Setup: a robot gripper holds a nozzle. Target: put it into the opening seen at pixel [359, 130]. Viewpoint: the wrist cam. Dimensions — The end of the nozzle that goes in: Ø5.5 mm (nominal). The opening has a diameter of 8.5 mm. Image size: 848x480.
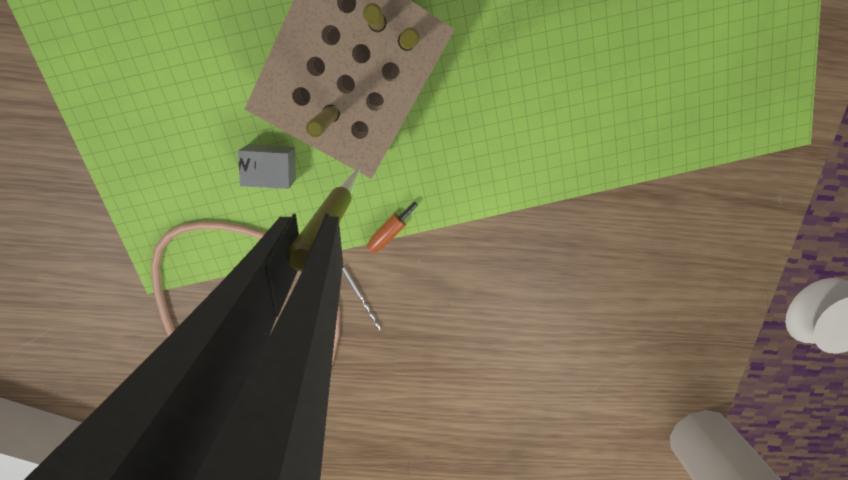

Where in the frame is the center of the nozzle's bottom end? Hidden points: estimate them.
(358, 169)
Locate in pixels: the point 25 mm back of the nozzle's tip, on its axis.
(349, 184)
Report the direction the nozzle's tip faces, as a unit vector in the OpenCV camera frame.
[0.00, -0.35, 0.94]
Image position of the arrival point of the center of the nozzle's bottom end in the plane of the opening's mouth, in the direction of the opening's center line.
(366, 145)
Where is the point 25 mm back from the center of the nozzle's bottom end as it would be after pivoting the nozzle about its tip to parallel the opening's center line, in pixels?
(354, 184)
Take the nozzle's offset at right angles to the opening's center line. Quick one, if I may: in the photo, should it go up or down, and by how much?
Up, 7.4 mm
